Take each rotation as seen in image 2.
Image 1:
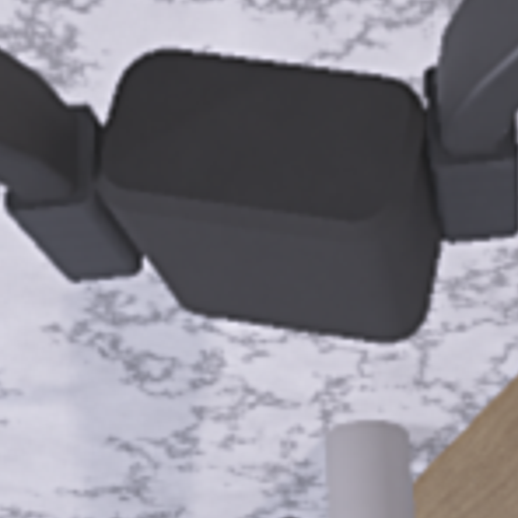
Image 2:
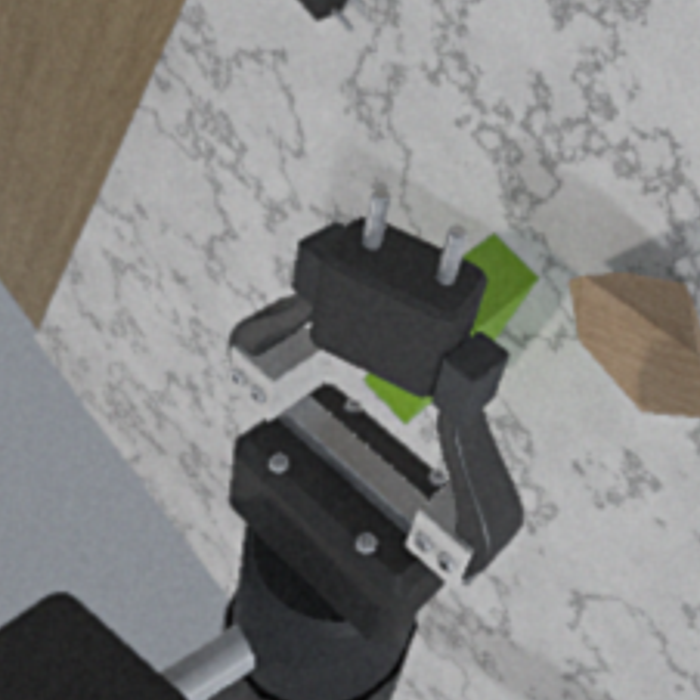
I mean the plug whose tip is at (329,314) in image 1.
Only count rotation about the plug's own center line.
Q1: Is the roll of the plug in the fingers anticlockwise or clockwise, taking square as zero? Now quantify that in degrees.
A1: 15 degrees anticlockwise
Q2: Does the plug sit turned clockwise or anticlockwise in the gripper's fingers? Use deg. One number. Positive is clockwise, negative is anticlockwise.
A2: -15
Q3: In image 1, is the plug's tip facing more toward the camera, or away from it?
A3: Away
